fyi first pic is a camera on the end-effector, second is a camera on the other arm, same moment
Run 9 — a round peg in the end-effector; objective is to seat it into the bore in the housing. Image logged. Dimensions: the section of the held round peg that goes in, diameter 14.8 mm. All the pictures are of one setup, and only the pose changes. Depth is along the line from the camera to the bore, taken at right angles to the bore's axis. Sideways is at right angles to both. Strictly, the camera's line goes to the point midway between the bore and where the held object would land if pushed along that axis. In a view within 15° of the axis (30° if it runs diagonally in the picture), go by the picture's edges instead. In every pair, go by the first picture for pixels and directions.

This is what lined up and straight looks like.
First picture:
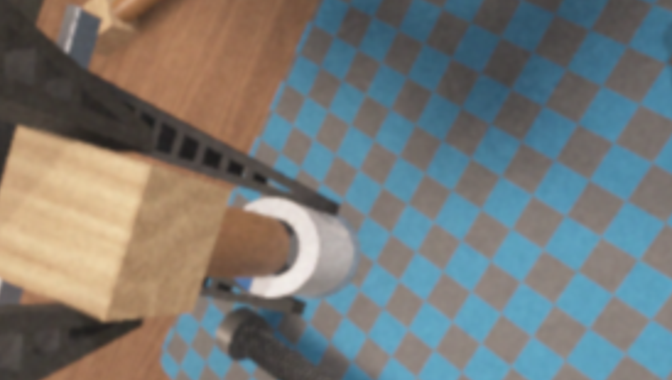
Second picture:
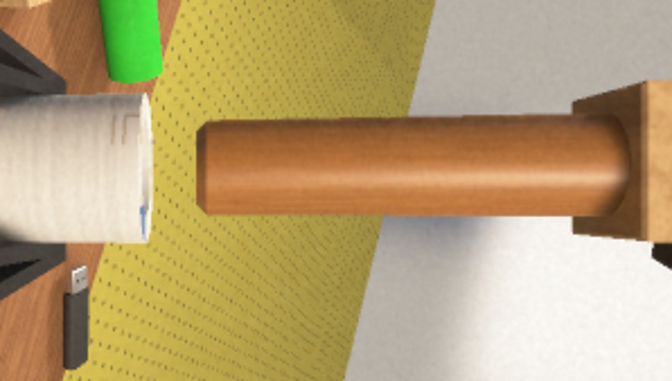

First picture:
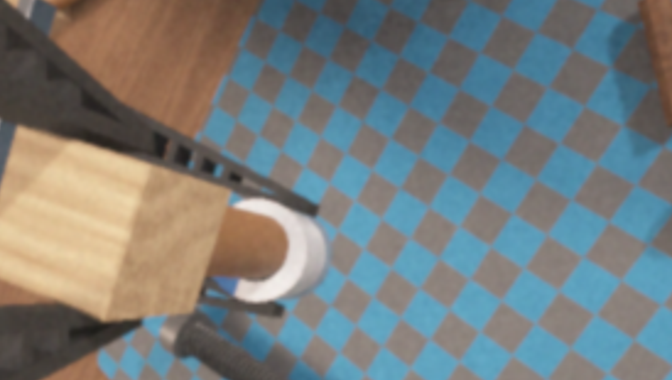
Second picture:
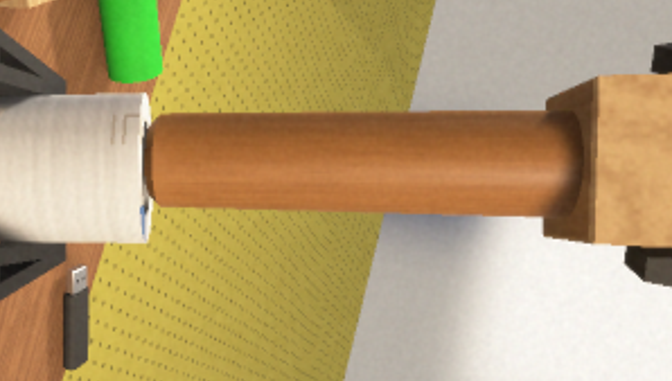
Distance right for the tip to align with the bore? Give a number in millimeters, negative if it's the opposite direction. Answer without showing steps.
-1
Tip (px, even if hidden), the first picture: (260, 246)
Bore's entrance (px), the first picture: (255, 250)
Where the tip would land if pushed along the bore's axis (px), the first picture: (260, 246)

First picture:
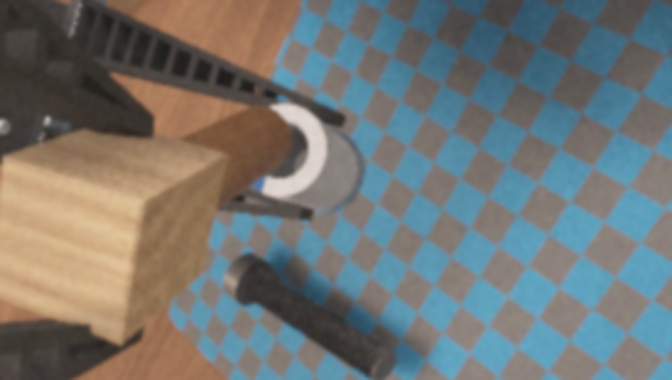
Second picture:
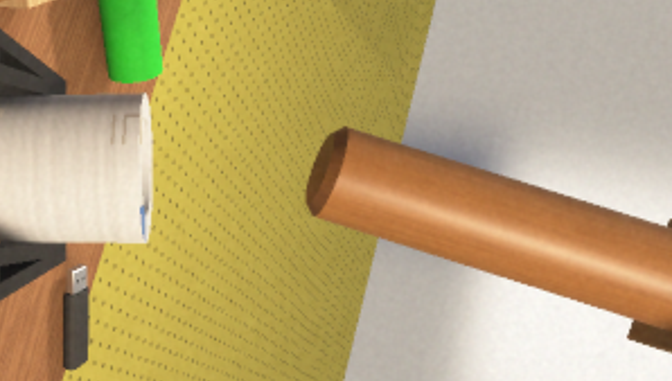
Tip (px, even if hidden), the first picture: (262, 137)
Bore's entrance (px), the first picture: (280, 150)
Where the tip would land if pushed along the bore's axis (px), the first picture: (292, 154)
